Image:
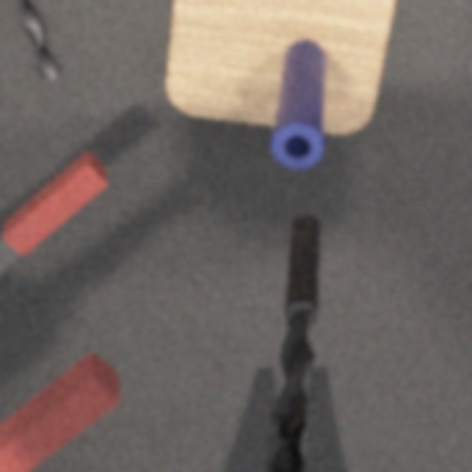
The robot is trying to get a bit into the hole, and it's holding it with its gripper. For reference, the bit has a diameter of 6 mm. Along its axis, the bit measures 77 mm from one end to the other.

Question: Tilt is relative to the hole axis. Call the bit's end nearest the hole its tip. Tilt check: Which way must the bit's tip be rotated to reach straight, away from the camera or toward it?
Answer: The tip must be rotated 2° toward the camera.
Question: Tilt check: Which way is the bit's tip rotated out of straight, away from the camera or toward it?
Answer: The tip is rotated 2° away from the camera.
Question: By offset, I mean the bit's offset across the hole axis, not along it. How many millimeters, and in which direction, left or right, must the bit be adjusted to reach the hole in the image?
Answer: 3.1 mm, left
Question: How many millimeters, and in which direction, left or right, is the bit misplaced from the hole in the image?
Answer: 3.1 mm, right
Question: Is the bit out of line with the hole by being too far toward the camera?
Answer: No
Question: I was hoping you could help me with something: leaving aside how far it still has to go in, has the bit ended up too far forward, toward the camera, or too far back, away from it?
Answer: back
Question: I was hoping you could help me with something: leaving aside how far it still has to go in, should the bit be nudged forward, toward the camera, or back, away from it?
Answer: forward
